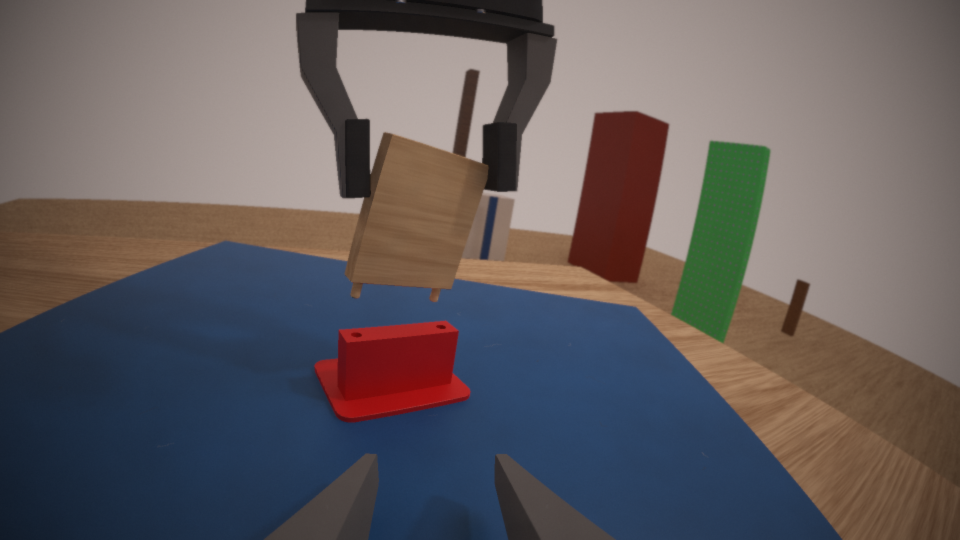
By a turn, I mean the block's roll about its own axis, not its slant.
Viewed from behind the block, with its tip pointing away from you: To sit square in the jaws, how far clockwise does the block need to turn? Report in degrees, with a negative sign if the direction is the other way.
14
